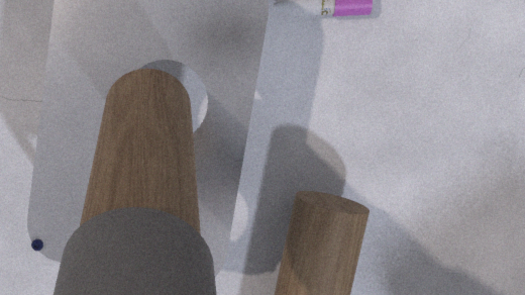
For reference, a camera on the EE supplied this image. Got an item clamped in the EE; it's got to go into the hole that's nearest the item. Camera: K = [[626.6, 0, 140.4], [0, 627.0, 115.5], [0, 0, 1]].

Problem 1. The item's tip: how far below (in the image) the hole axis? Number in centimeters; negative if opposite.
+0.10
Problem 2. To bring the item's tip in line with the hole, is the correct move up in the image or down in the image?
Up
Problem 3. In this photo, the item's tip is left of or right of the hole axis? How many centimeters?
Left, 0.49 cm
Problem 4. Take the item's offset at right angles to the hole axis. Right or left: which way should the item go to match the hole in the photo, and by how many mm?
Right, 4.9 mm
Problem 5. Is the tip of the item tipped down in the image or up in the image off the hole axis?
Up
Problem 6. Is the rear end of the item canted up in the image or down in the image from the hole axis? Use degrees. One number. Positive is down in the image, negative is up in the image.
+19.5
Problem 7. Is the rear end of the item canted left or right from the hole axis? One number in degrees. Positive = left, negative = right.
-5.0
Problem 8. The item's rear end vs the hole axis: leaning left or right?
Right
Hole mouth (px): (165, 101)
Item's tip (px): (147, 108)
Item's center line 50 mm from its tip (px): (142, 186)
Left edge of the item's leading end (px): (105, 109)
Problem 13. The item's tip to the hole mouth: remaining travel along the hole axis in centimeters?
Can't tell exactly from nearly end-on: probably 0.90 to 3.30 cm. A look from the side would help.
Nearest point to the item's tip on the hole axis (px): (161, 105)
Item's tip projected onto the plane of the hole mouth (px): (152, 104)
